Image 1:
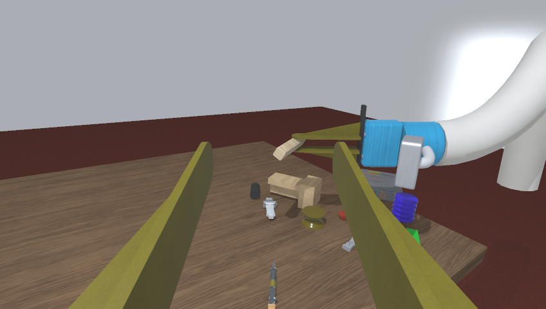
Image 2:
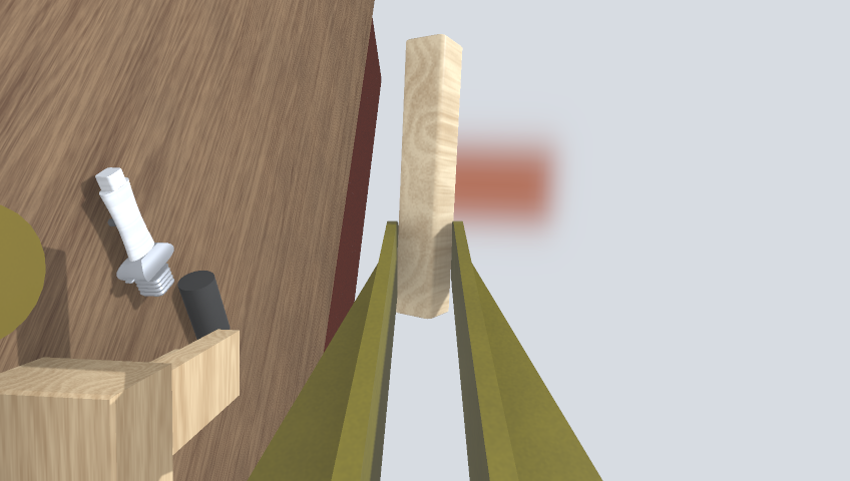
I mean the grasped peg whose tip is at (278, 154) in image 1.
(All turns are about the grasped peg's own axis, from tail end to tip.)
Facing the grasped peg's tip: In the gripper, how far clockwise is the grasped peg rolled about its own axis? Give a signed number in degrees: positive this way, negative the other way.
31
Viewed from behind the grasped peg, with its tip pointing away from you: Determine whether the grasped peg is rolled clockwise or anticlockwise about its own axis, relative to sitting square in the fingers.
Anticlockwise
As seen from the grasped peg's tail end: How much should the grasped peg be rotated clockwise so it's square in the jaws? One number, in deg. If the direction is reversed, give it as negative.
31
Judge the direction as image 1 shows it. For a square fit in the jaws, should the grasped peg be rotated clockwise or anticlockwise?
Anticlockwise
